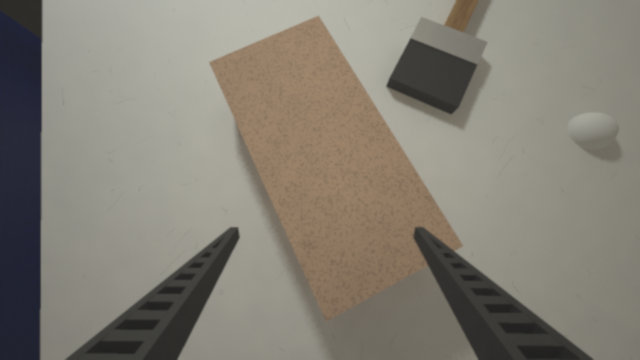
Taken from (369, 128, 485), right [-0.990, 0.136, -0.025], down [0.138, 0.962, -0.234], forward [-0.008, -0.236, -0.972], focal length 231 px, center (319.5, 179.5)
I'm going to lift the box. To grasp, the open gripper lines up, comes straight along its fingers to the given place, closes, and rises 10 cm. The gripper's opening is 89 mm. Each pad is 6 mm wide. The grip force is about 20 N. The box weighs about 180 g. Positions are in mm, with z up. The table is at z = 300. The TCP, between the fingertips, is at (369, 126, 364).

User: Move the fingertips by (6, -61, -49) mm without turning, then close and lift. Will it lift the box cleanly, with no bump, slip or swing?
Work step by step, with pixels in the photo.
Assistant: Open fingertips: (249, 155) and (364, 154)
Their height above the table: 16 mm
Way in: a finger hits the box at (372, 173).
Answer: No.

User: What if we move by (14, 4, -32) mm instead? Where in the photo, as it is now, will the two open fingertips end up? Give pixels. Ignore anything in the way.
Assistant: (235, 242) and (374, 242)

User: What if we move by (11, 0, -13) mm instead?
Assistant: (228, 235) and (385, 235)
